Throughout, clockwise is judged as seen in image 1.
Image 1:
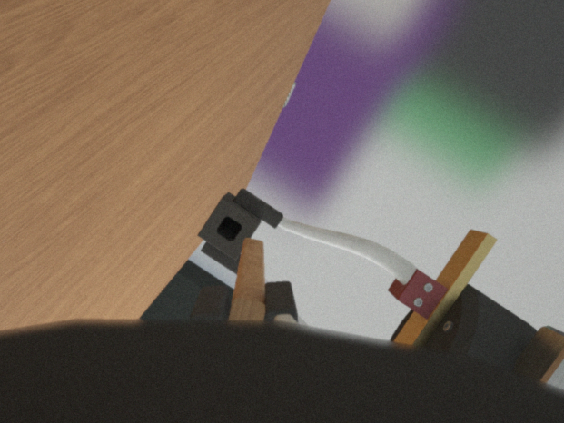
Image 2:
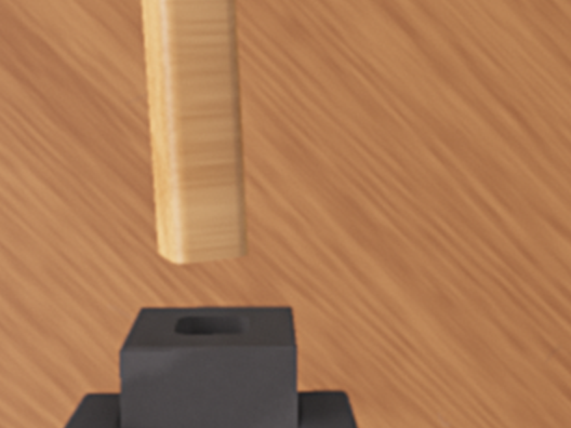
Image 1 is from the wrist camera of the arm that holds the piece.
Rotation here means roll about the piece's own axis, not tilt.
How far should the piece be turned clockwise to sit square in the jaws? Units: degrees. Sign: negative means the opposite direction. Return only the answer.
-17
